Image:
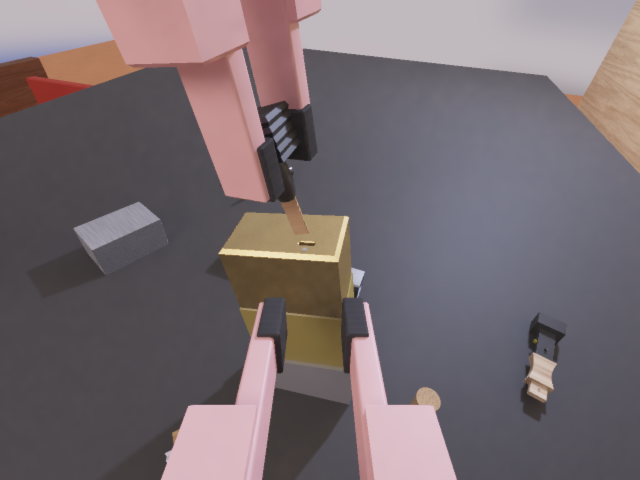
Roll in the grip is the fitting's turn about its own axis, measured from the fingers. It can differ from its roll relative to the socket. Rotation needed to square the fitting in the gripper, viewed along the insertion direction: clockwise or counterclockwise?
Clockwise
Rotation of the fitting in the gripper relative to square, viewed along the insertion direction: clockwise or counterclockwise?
Counterclockwise
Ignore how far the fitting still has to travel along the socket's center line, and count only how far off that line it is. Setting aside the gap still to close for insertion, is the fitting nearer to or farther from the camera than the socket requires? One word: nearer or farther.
nearer
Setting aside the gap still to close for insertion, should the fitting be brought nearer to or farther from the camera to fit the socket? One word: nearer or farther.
farther
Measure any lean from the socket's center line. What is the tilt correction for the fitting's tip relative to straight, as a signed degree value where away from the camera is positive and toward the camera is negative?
+7°
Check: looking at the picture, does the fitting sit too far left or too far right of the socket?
Too far left
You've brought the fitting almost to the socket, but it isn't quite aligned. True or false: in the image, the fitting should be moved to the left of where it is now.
False
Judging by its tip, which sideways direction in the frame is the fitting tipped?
Right
